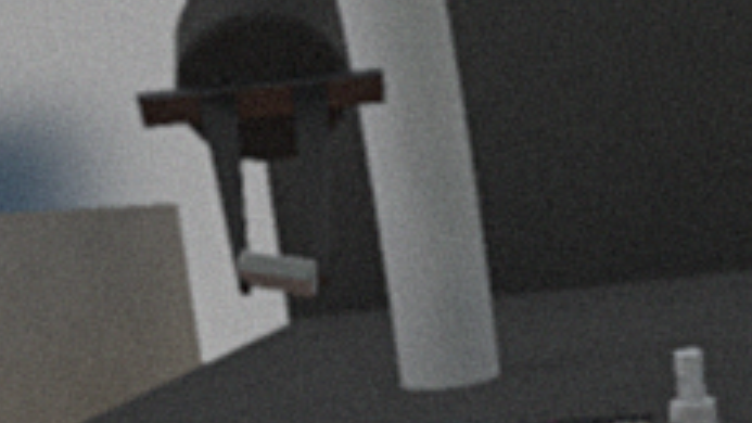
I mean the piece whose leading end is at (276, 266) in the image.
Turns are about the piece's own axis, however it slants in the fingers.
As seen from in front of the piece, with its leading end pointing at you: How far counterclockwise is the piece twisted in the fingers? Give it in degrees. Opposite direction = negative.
-16
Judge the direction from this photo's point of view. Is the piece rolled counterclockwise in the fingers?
No
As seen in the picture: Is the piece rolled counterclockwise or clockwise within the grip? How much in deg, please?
16 degrees clockwise
